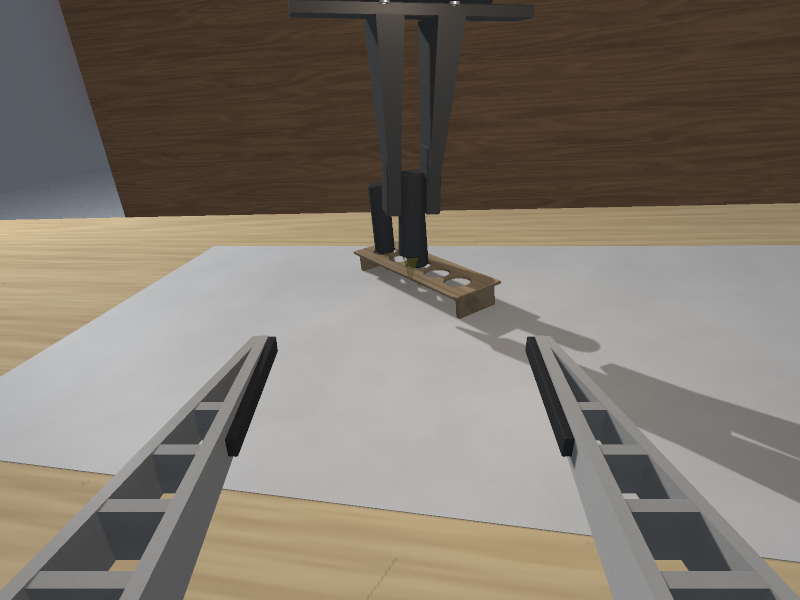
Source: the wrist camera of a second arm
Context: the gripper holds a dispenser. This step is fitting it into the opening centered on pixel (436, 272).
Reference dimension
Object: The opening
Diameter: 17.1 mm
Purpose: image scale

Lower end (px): (410, 278)
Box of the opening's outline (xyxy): [423, 267, 450, 277]
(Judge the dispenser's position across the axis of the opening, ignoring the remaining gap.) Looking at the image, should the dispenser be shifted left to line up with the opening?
No
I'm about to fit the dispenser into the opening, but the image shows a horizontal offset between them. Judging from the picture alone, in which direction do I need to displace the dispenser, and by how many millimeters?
Right, 16.7 mm.
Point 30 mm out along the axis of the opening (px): (433, 227)
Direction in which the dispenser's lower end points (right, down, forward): [0.00, 0.92, 0.40]
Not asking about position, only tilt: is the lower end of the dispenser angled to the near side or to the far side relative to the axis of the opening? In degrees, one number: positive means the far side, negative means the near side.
-1
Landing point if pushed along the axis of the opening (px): (411, 285)
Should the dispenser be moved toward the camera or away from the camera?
away from the camera
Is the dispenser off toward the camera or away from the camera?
toward the camera
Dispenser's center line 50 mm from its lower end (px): (410, 197)
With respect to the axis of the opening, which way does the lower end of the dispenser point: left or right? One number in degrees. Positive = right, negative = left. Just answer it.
-5
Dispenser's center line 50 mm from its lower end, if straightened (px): (403, 197)
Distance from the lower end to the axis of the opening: 24.9 mm
